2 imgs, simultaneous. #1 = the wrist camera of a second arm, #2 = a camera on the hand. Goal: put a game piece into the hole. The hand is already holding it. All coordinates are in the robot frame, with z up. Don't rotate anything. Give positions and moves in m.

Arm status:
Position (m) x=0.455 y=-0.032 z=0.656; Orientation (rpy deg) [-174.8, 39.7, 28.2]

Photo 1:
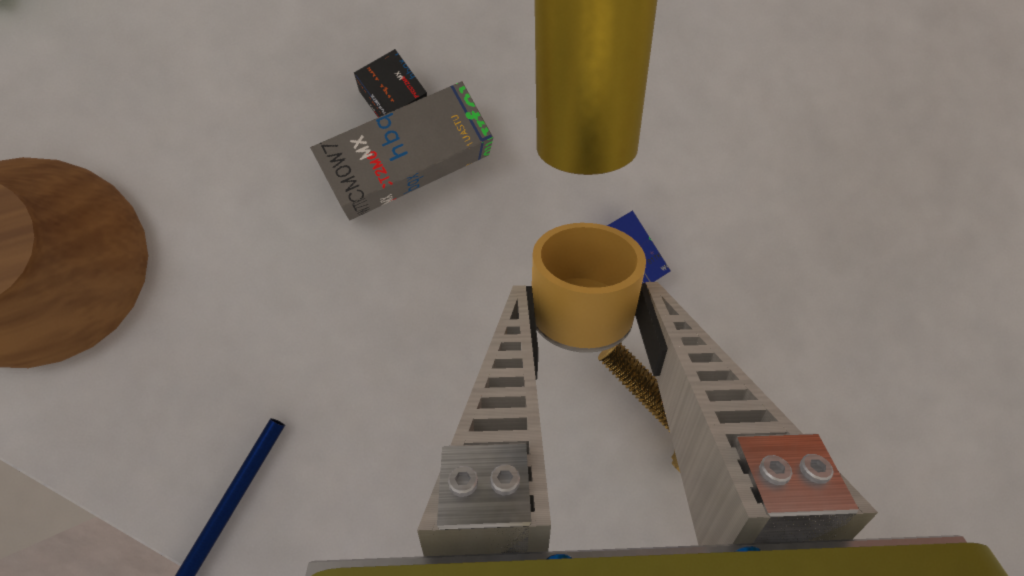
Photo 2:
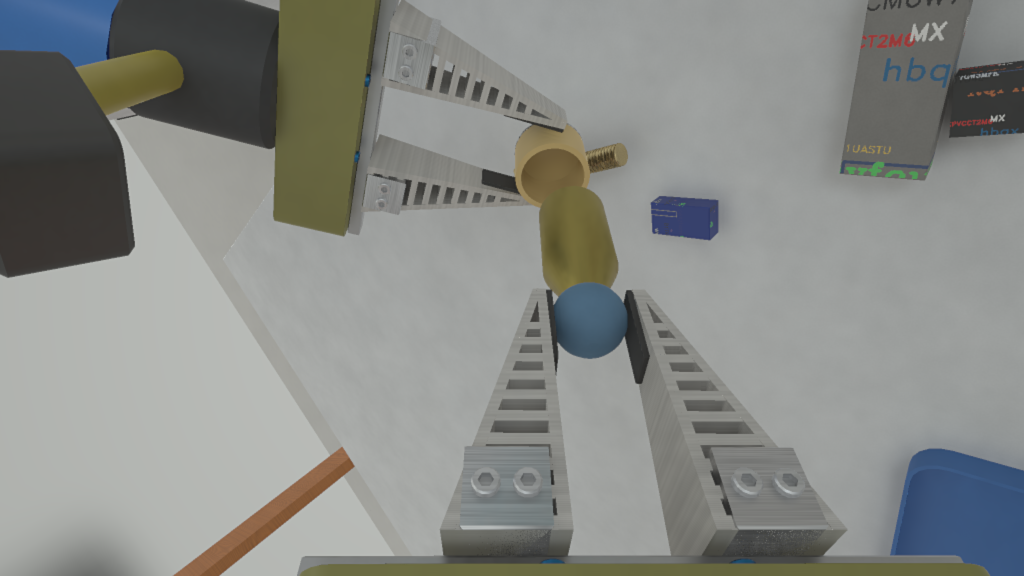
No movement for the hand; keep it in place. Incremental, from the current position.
x=0.000 y=0.000 z=0.000
